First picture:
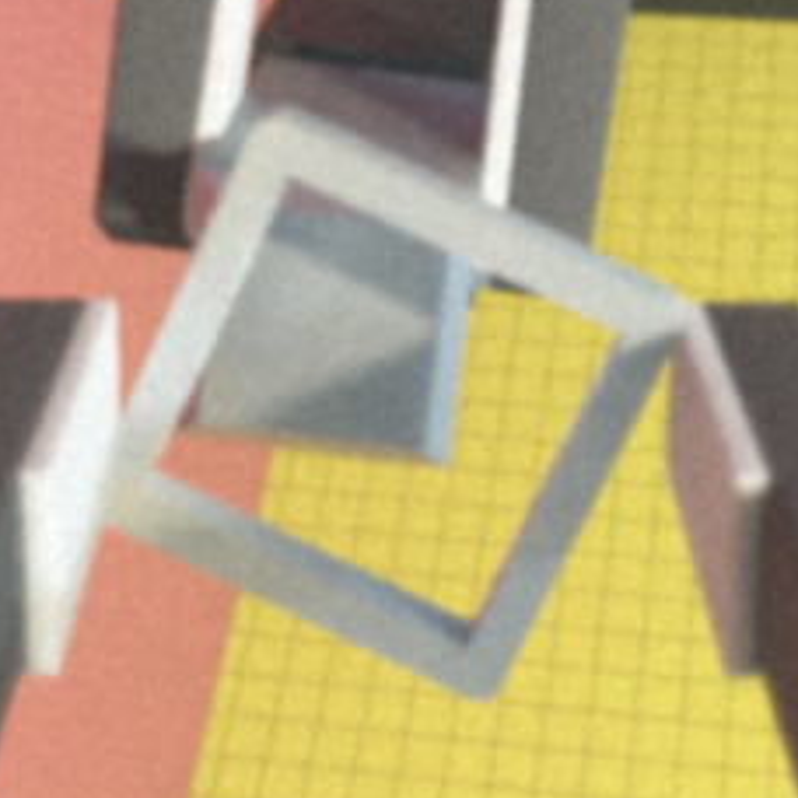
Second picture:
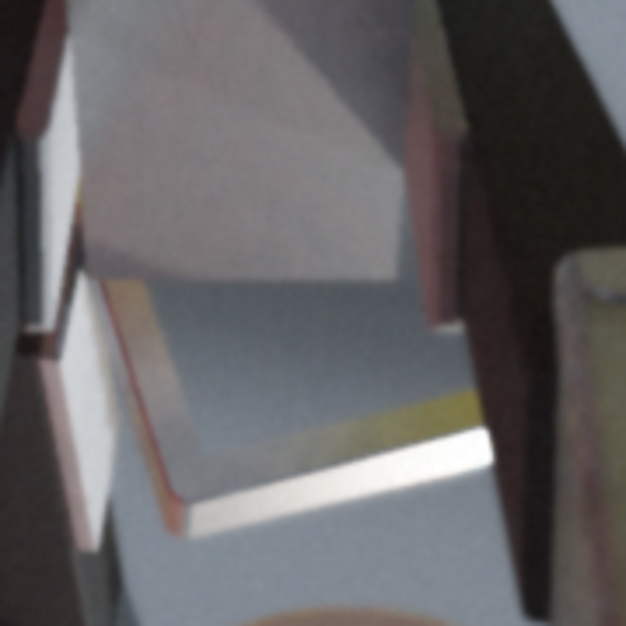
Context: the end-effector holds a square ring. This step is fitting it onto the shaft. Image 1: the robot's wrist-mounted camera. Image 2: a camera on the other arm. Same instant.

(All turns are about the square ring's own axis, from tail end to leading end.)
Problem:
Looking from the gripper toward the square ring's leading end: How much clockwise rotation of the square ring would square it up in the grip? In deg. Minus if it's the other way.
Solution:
-24
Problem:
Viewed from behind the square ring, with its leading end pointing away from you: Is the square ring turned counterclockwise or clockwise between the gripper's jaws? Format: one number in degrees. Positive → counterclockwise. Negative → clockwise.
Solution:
-24
